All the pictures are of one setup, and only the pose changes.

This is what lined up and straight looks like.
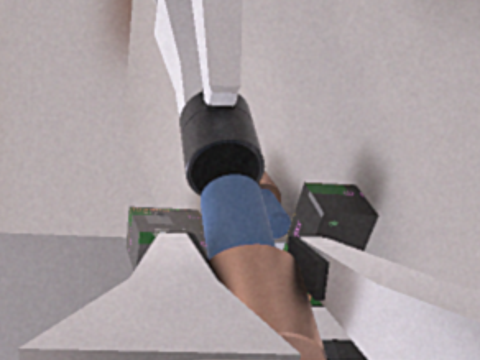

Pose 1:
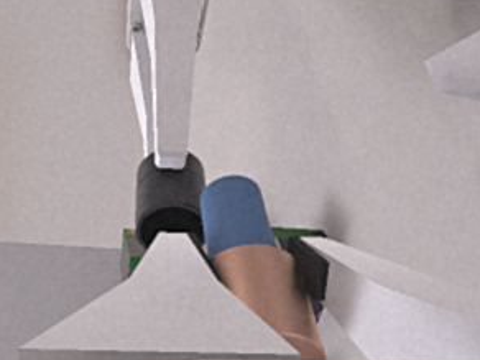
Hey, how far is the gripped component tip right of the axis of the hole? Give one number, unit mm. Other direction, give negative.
18.4

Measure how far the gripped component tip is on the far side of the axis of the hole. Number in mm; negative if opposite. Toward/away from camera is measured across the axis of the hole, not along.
-16.2

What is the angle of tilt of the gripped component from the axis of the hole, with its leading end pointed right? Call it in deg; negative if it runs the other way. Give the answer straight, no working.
-2
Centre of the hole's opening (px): [172, 231]
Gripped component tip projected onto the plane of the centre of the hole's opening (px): [228, 186]

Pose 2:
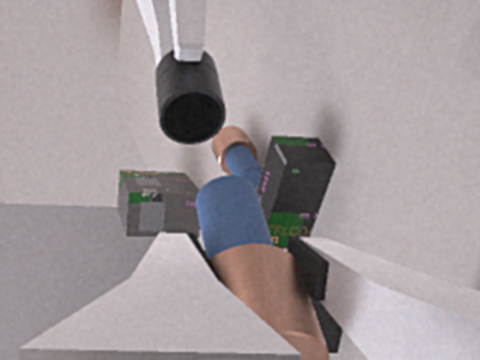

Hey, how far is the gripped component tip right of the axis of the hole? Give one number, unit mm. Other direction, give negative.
6.2

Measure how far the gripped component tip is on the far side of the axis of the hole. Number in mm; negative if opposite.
-5.6

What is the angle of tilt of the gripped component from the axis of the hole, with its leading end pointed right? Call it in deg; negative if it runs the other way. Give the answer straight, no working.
-2
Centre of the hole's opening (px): [192, 118]
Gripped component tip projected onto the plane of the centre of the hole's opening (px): [207, 101]

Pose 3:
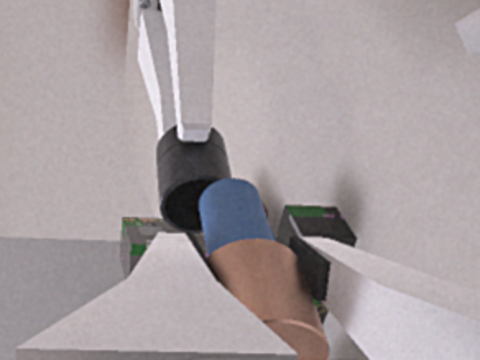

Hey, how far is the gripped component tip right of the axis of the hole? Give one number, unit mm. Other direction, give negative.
9.5

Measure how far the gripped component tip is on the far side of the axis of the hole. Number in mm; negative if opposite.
-7.1

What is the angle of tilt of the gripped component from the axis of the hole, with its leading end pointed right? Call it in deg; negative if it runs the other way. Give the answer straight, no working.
-1
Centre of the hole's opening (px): [197, 206]
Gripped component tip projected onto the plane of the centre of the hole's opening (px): [225, 183]

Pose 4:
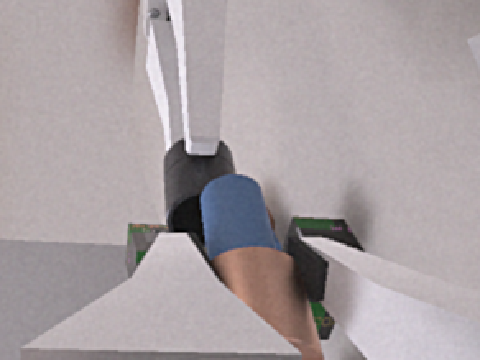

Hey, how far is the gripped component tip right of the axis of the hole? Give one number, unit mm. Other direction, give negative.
8.7

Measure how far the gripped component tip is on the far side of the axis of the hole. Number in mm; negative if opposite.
-11.8

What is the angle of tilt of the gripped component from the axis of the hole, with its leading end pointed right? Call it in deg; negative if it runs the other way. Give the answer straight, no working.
0
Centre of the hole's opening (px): [204, 219]
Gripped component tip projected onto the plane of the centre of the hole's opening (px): [229, 186]

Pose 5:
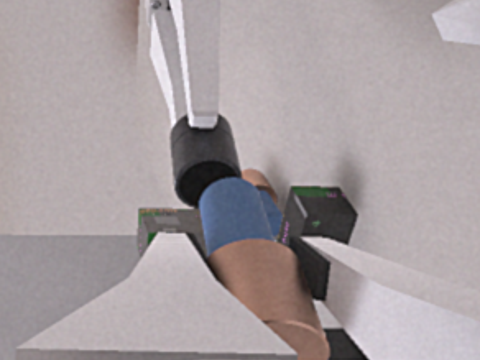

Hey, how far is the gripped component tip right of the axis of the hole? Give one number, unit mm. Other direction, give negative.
5.6

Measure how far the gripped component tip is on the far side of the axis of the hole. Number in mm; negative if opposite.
-17.6

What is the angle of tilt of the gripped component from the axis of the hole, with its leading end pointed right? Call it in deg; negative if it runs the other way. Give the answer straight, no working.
-1
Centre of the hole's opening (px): [208, 184]
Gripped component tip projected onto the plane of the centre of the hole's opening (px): [217, 141]

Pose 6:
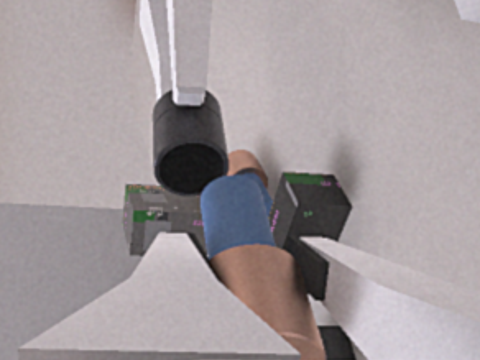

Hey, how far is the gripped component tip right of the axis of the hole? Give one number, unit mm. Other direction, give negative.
10.7

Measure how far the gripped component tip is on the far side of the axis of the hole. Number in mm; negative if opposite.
-3.4

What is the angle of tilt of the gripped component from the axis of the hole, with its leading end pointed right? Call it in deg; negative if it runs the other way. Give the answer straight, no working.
-2
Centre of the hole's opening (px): [191, 169]
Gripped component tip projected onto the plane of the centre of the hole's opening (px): [224, 156]

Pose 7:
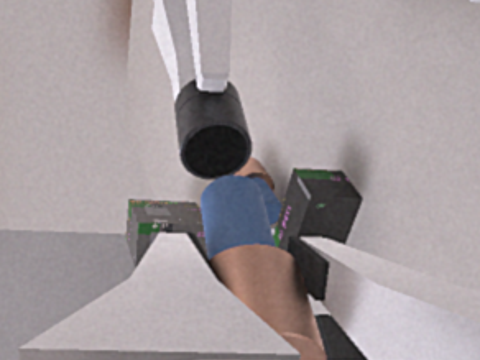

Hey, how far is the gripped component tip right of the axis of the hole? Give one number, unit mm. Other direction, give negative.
1.7

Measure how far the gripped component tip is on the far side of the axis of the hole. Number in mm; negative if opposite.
-4.7

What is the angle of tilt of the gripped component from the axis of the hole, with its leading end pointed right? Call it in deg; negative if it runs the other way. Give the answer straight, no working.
0
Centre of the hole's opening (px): [215, 151]
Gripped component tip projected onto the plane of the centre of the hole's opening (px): [218, 139]
